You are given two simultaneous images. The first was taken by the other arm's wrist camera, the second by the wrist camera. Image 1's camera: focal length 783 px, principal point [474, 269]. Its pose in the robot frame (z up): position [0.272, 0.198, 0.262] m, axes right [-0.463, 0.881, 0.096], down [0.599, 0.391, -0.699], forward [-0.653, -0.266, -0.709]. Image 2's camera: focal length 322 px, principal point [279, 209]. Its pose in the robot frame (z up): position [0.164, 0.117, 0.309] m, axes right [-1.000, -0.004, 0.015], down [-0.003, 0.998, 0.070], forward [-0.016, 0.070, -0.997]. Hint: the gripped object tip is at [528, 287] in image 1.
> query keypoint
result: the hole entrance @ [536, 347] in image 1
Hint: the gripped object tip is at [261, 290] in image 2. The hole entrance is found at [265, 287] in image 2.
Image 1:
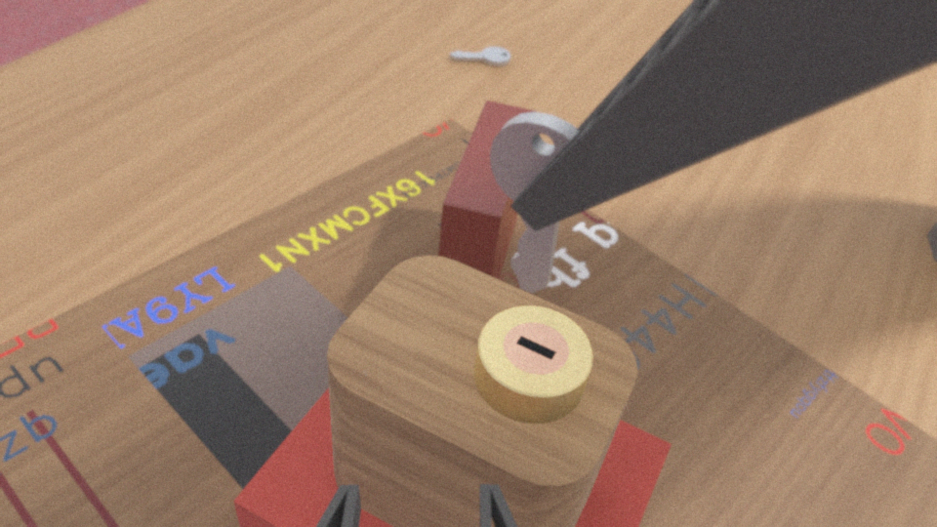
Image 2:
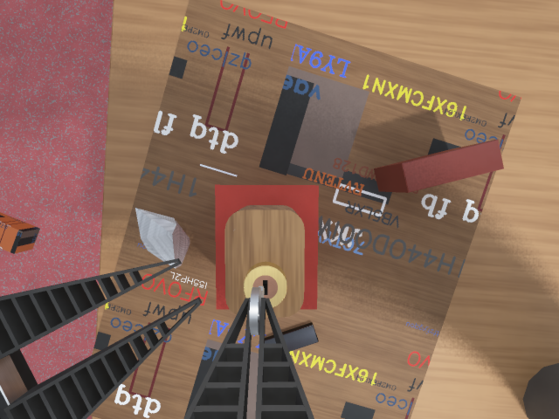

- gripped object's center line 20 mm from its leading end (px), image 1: [537, 209]
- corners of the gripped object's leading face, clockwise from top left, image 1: [525, 281], [536, 285], [531, 293], [520, 288]
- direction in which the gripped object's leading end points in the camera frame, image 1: [-0.03, 0.69, 0.72]
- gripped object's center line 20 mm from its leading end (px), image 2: [258, 303]
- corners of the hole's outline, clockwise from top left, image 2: [262, 280], [267, 280], [267, 294], [262, 294]
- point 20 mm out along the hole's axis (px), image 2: [264, 300]
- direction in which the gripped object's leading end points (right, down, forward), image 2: [0.03, -0.02, 1.00]
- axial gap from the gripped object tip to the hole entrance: 0.017 m
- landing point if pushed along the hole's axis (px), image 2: [263, 280]
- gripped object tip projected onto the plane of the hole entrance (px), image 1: [516, 343]
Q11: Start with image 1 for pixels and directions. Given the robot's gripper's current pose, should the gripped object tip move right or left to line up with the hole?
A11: right
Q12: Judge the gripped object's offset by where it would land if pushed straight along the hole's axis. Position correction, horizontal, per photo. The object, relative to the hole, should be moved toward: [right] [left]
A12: Right
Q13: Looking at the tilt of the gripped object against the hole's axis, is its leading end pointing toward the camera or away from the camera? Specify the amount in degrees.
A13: 2 degrees away
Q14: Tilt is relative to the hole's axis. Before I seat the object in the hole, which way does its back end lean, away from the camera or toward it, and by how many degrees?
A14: Toward the camera, by 2 degrees.
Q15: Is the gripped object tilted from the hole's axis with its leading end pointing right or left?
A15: right
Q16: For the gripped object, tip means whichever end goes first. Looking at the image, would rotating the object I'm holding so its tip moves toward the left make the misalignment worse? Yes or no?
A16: No
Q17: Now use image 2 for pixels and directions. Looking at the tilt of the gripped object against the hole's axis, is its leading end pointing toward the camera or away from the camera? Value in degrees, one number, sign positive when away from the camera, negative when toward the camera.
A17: 3
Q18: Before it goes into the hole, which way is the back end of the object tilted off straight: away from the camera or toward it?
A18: The back end is tilted 3° toward the camera.
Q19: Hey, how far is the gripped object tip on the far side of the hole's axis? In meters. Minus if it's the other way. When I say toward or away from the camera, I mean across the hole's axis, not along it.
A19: -0.004
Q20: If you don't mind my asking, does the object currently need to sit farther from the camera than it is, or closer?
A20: farther
